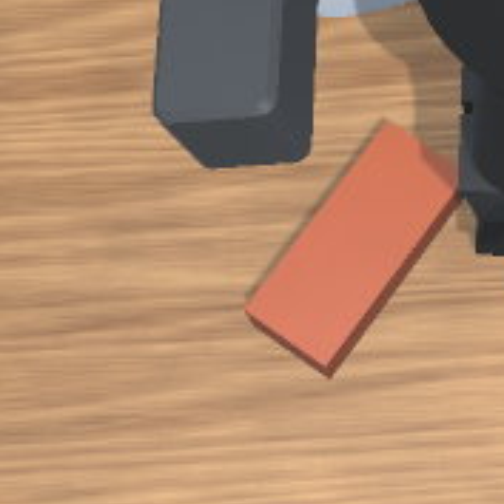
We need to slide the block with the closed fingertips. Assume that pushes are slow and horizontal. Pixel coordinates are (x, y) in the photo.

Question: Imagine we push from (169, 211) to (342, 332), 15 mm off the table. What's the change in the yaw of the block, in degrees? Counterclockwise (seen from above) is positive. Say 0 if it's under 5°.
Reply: 47
